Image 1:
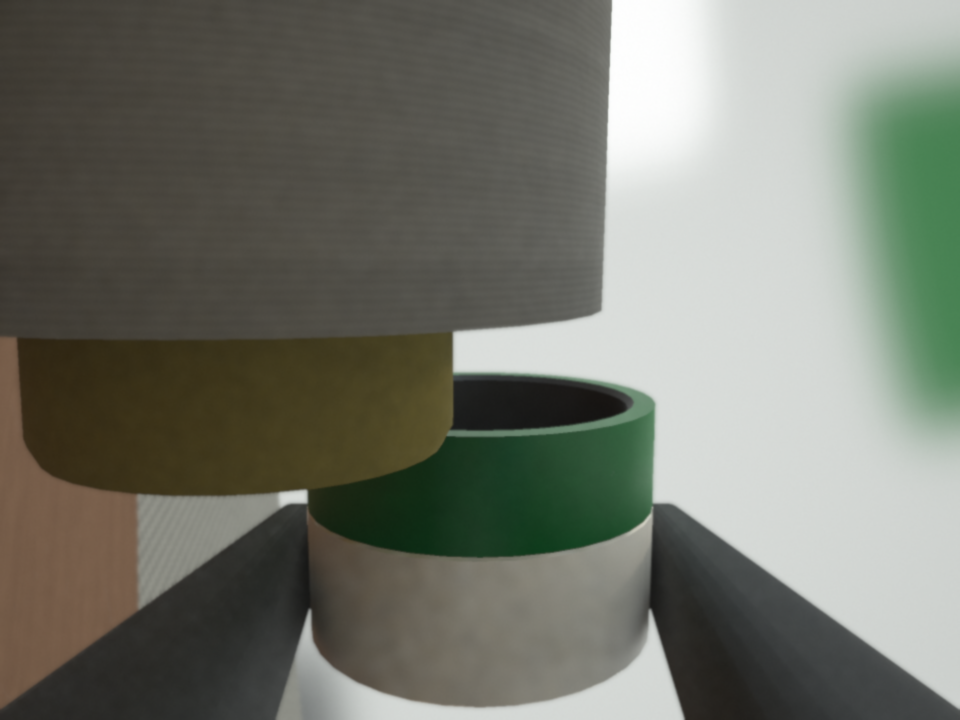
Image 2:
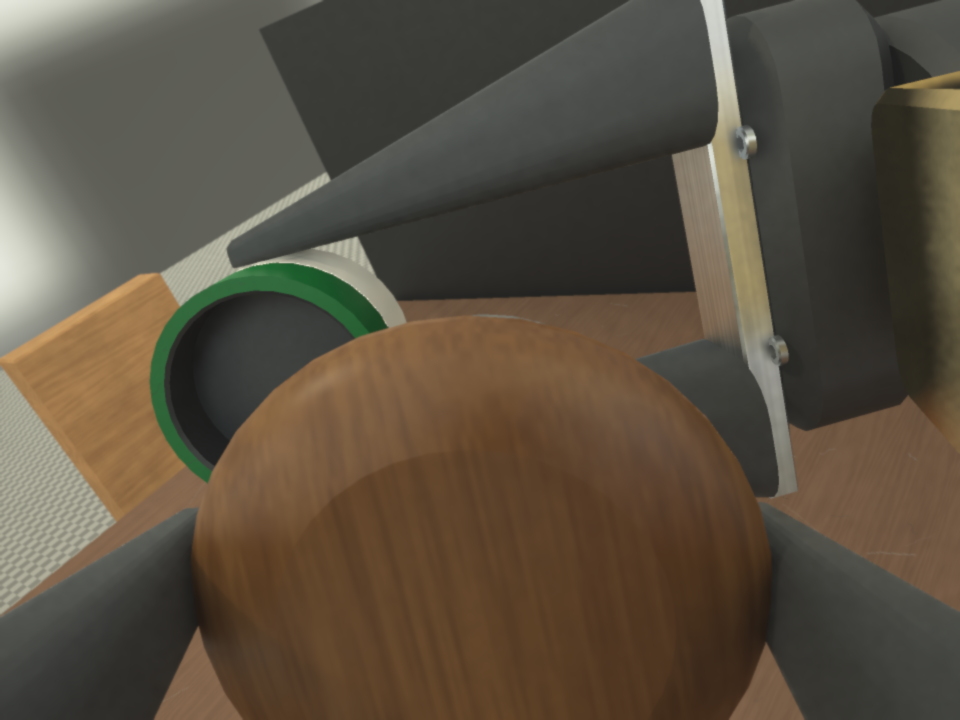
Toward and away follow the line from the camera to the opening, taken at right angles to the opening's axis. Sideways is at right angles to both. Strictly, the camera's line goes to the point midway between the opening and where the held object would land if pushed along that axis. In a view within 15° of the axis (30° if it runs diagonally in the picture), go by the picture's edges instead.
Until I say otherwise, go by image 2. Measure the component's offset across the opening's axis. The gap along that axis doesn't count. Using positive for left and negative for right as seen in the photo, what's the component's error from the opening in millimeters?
-32.5 mm
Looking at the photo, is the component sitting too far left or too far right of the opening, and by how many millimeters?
Too far right, 32.5 mm
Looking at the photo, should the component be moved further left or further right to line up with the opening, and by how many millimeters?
Further left, 32.5 mm
